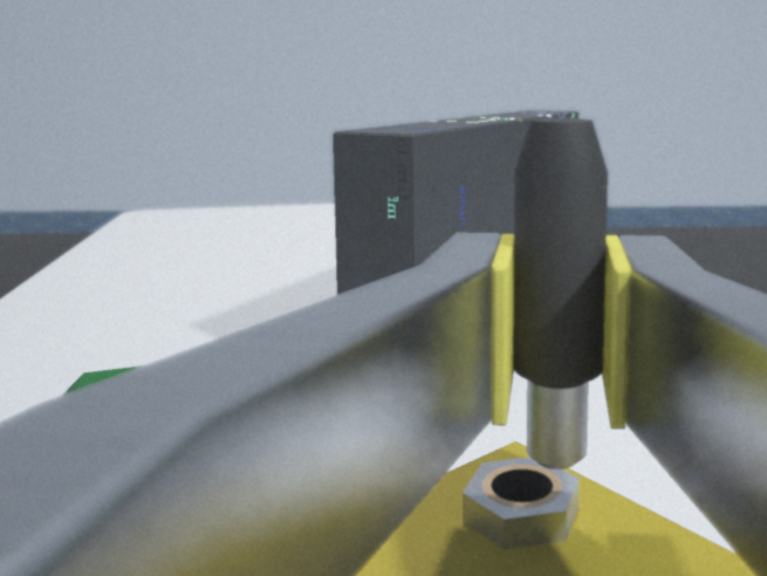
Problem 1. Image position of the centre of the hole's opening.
(522, 485)
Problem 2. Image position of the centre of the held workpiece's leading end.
(556, 458)
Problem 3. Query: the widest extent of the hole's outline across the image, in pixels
62
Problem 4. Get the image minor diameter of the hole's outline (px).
34
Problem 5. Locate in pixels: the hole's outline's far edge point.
(522, 469)
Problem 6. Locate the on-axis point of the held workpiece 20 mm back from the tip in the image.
(558, 326)
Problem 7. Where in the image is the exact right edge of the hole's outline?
(553, 486)
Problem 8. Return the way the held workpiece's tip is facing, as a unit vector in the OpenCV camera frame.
[-0.01, 0.99, 0.15]
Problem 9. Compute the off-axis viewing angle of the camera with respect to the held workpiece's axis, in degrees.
61.1
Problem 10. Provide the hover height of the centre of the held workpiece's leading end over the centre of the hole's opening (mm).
7
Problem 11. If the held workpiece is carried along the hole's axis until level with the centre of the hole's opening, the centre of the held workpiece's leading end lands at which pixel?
(555, 500)
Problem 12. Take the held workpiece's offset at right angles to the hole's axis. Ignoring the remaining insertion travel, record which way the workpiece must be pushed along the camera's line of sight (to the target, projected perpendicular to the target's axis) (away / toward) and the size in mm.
Away, 4 mm
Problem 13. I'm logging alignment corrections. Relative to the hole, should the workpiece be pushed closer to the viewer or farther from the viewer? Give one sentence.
It should be pushed farther from the viewer.
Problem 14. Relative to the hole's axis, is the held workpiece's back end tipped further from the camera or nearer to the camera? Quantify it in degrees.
0.6° nearer
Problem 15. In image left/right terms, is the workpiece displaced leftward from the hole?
No
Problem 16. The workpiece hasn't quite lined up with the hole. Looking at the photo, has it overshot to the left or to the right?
It has overshot to the right.
